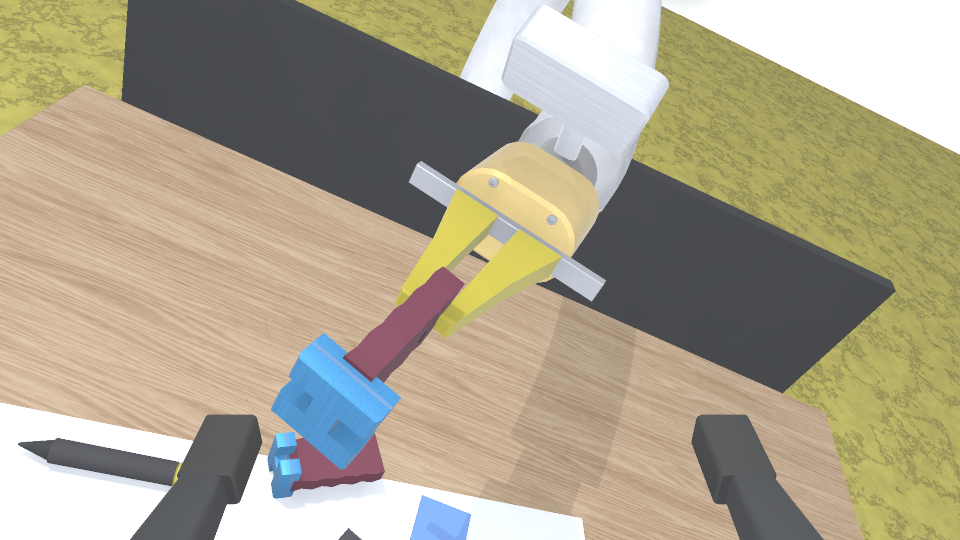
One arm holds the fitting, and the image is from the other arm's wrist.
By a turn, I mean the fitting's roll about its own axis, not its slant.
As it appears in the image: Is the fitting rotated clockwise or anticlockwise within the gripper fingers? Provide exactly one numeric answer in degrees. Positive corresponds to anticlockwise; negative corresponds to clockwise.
-6
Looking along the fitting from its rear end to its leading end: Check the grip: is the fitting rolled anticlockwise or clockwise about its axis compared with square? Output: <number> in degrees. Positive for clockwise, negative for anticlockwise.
-6
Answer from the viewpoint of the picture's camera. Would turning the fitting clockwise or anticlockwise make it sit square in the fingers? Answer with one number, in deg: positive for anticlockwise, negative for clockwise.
6
